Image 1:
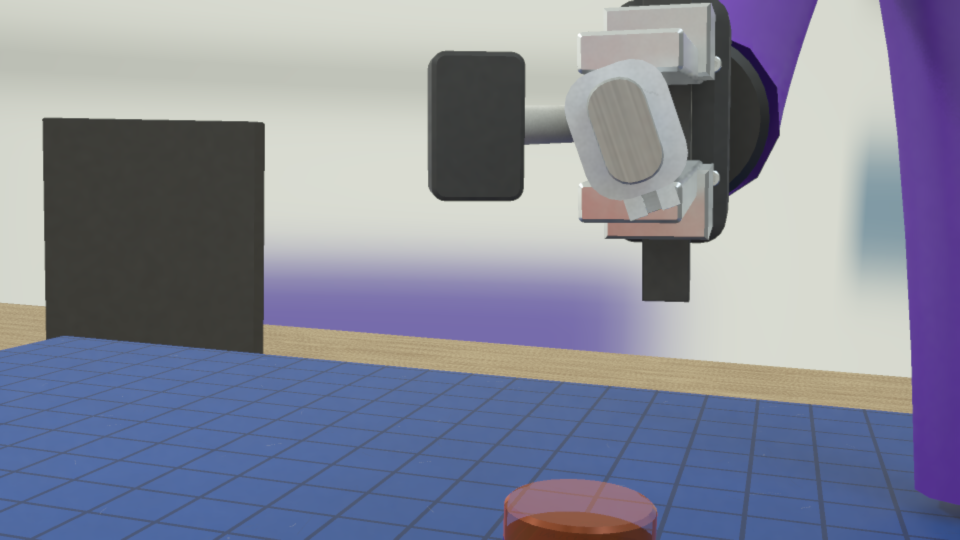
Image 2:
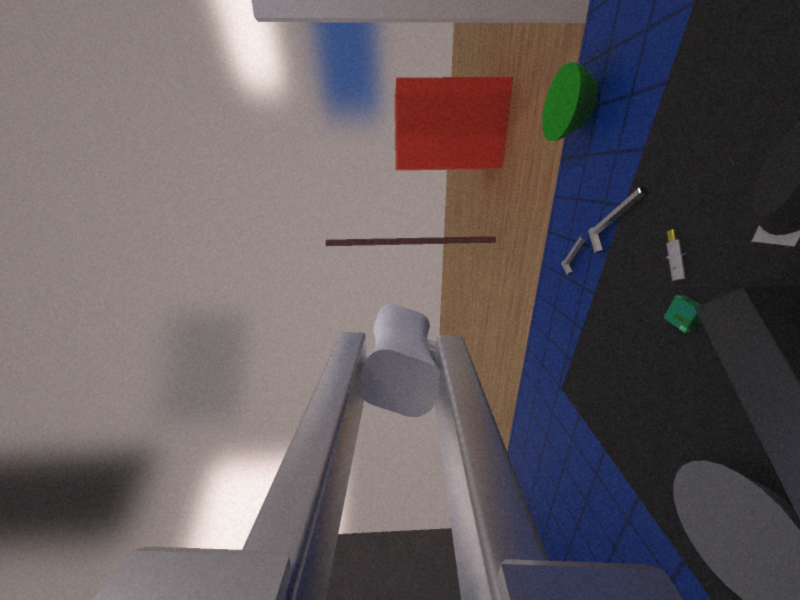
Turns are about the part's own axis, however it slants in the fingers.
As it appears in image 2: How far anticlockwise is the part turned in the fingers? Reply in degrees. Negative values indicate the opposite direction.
-19
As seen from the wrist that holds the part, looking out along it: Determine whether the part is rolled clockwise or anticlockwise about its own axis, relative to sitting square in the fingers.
clockwise
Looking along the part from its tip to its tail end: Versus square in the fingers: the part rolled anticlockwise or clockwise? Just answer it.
anticlockwise
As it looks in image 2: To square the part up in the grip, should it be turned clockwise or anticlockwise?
anticlockwise
